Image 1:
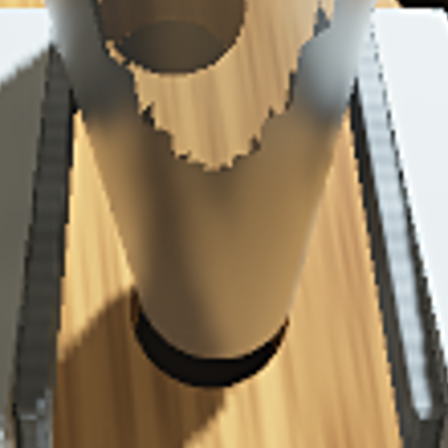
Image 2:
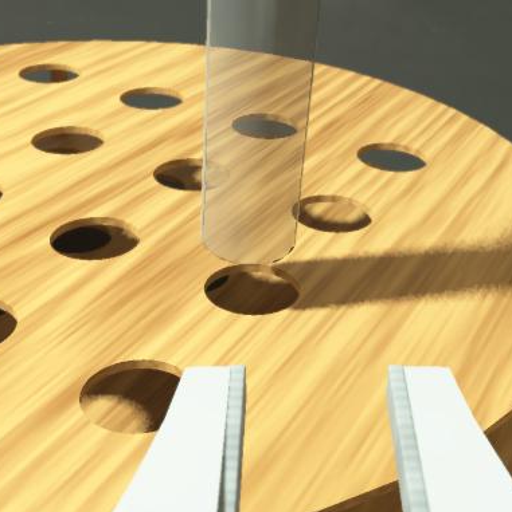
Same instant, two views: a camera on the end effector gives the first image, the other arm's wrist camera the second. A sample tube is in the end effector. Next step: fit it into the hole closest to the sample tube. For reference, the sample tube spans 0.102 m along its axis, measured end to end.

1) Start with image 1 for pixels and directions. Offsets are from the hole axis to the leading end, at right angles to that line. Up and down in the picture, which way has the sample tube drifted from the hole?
Up
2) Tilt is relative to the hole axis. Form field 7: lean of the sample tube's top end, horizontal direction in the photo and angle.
Left, 2°
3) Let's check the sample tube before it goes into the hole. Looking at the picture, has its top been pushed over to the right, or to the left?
Left
